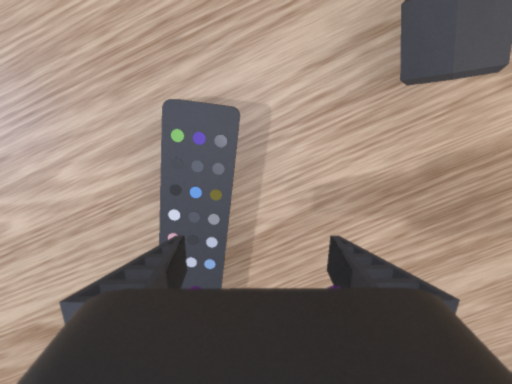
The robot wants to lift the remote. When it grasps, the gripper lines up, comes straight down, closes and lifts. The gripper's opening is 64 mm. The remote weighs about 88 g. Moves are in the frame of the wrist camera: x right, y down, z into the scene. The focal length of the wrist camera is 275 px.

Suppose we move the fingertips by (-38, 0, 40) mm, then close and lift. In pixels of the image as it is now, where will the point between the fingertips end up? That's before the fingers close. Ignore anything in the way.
(192, 238)

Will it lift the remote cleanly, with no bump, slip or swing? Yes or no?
No

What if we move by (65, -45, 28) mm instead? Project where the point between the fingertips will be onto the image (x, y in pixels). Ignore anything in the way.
(375, 159)

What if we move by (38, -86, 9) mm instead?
(336, 71)

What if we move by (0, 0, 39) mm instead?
(257, 238)

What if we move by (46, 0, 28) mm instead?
(341, 241)
